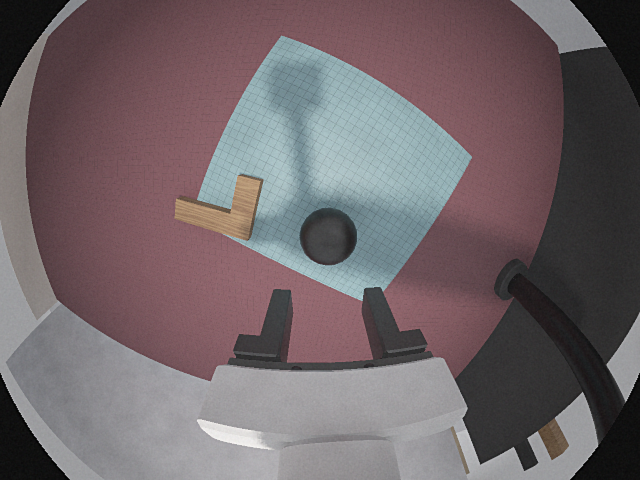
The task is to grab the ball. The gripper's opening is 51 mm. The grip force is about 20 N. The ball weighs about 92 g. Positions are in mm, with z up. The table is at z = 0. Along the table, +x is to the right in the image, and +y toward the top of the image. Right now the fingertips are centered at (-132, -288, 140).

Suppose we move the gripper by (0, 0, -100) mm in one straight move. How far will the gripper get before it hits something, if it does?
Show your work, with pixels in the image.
Path of the gripper's tip: (327, 300) to (323, 245)
Height above the table: 140 mm to 40 mm
After 82 mm, a finger hits the ball at (349, 247).
Answer: About 82 mm

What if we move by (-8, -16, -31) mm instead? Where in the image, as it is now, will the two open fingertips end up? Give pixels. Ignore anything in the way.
(287, 293) and (344, 292)

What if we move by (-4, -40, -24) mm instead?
(294, 318) and (349, 317)

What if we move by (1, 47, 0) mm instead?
(289, 241) and (370, 240)

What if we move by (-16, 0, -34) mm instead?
(277, 276) and (336, 275)
